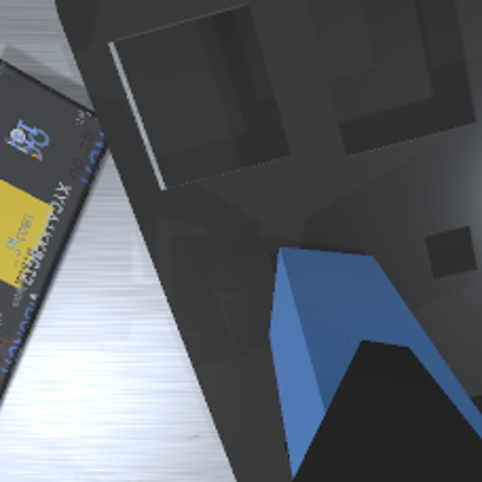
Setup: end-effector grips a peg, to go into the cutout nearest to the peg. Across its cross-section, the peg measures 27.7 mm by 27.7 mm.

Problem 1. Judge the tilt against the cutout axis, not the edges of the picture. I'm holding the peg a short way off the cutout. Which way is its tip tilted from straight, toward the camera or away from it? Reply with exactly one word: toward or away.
toward

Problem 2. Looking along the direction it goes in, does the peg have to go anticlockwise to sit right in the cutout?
Yes

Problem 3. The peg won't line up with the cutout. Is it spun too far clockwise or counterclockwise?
It's spun 23° too far clockwise.

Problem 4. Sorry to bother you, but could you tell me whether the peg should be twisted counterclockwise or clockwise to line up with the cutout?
Counterclockwise

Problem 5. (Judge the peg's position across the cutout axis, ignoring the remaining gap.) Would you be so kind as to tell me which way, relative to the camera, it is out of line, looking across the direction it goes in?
Toward the camera

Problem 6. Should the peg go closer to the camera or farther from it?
Farther

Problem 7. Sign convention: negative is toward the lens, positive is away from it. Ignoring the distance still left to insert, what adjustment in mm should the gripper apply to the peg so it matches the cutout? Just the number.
7.7

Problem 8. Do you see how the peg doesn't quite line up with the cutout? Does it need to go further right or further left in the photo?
It needs to go further left.

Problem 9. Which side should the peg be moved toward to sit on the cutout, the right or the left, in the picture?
left

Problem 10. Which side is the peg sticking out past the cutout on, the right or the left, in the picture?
right

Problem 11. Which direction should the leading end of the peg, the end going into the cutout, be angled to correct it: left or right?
right

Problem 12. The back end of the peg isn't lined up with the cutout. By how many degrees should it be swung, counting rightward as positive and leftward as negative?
-11°
